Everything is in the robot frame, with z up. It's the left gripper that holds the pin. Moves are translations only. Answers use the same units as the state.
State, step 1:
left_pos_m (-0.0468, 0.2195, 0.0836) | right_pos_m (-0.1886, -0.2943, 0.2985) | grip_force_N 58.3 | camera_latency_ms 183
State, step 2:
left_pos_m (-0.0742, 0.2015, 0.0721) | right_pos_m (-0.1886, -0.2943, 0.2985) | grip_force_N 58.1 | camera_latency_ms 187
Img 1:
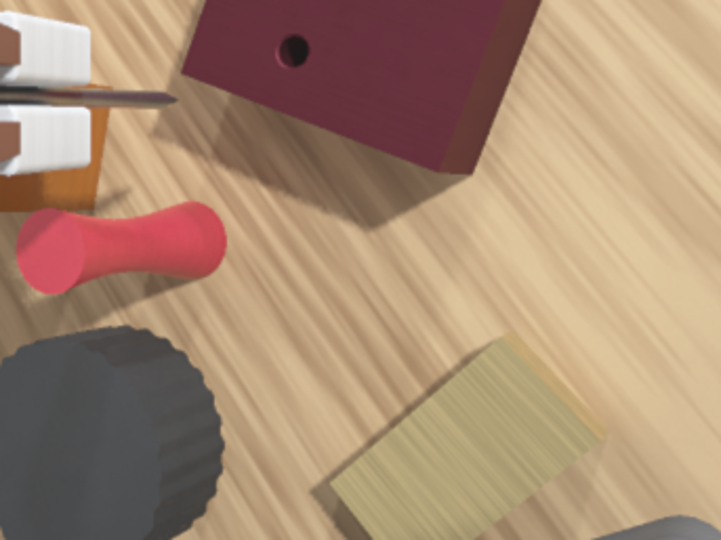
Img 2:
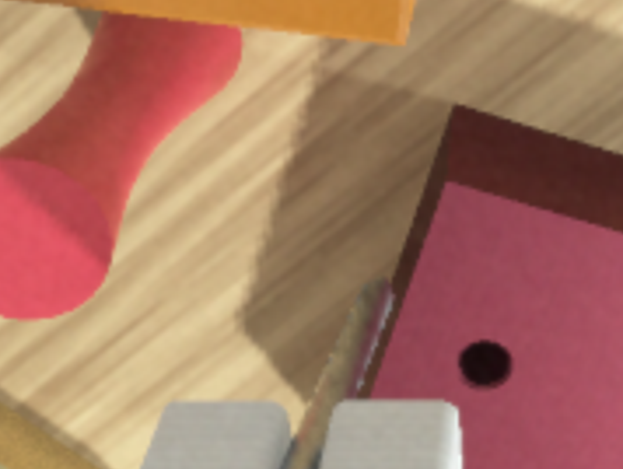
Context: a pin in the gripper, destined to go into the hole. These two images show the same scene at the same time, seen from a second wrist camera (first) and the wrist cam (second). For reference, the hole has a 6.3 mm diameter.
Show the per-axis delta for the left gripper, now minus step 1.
(-0.0274, -0.0180, -0.0115)
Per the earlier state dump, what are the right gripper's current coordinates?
(-0.1886, -0.2943, 0.2985)
